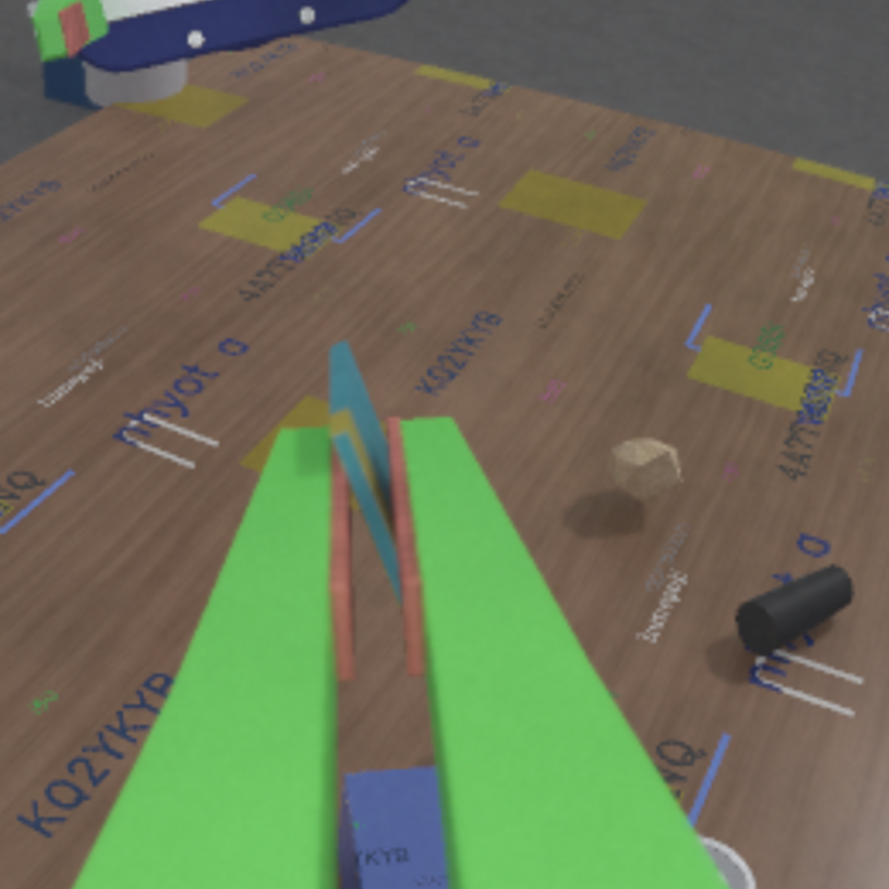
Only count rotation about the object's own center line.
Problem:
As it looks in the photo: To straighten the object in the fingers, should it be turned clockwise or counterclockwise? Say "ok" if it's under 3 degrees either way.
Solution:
clockwise
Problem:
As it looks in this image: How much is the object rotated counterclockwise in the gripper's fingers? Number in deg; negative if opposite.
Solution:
+16.3
